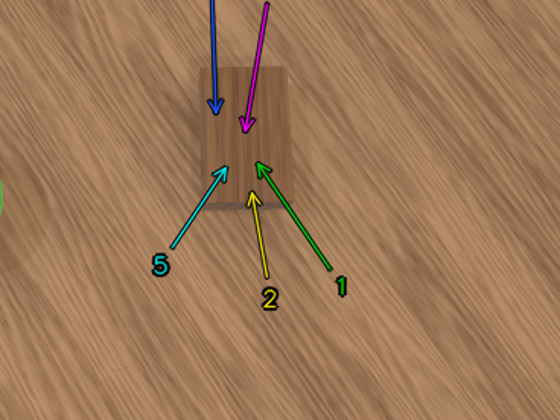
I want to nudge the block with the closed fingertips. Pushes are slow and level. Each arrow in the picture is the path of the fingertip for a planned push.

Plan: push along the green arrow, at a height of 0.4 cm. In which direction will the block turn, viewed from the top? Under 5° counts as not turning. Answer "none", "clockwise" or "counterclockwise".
none

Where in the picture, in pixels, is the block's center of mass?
(243, 139)

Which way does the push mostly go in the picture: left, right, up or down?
up

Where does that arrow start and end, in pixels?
From (329, 269) to (258, 163)
